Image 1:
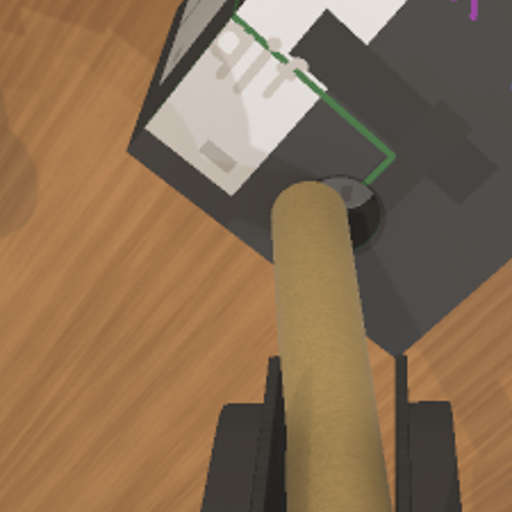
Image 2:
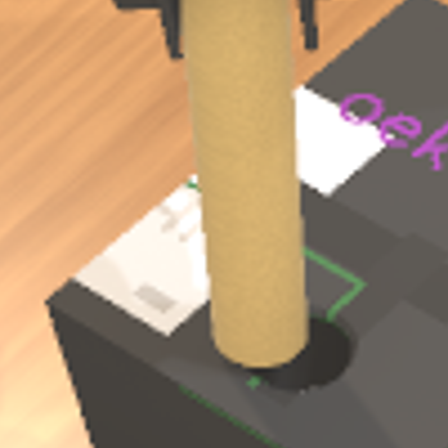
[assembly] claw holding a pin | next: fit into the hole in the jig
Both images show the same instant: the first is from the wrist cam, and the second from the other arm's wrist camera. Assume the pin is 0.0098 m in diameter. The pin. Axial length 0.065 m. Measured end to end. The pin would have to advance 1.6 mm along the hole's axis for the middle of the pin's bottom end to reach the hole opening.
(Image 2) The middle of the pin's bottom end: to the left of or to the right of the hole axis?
Left

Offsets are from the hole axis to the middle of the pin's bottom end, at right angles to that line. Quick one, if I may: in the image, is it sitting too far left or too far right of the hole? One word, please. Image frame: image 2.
left

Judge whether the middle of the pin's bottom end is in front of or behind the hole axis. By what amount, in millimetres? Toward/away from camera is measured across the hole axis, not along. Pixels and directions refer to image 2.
Behind, 1.6 mm

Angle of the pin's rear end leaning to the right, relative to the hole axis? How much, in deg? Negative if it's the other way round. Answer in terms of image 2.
+5.4

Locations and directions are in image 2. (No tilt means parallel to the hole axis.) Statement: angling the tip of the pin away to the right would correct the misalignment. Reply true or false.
true
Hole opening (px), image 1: (339, 218)
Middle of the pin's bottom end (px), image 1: (309, 216)
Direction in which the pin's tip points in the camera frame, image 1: [-0.06, -0.70, 0.71]
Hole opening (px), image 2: (300, 348)
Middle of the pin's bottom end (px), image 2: (260, 332)
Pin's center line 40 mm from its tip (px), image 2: (236, 28)
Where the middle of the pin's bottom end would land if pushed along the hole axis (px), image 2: (262, 342)
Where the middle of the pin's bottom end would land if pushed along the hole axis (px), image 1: (309, 210)
